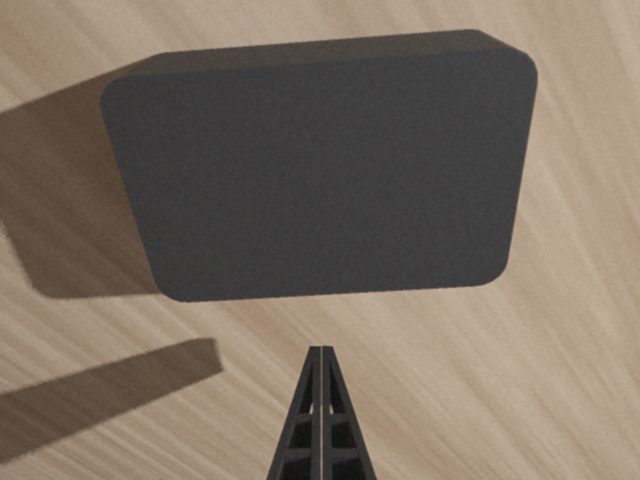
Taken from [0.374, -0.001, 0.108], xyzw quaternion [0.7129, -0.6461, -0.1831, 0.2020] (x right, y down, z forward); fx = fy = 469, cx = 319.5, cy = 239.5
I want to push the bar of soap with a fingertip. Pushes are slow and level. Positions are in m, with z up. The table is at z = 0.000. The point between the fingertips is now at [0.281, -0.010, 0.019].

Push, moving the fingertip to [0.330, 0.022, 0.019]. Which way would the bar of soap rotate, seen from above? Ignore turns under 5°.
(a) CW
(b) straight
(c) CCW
a

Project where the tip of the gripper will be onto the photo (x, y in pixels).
[189, 188]

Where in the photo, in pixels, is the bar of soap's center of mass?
[322, 172]

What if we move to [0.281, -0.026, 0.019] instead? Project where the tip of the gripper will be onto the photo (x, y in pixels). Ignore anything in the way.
[377, 368]

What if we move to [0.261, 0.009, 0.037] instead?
[238, 469]

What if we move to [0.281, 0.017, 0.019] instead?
[218, 357]
